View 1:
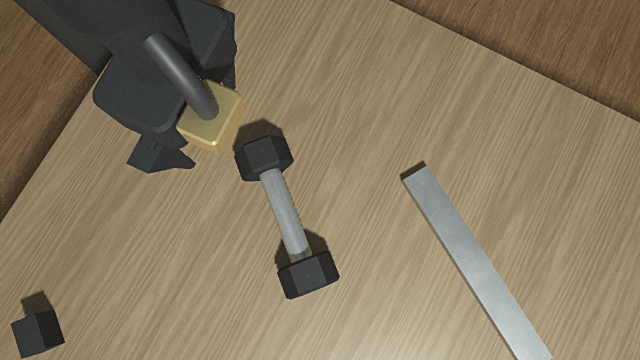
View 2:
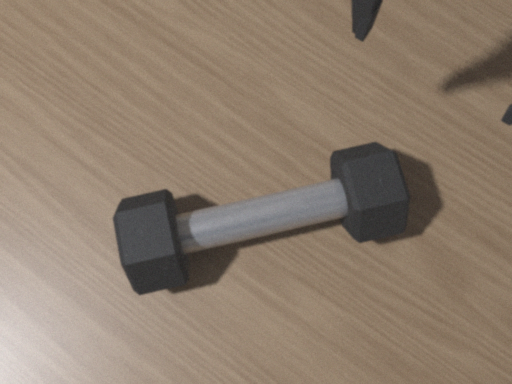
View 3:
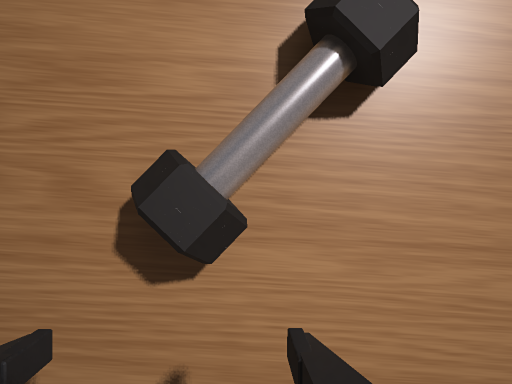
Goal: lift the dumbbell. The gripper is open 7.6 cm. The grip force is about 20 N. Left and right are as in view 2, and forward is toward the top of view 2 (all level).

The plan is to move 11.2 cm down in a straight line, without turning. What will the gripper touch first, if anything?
The table
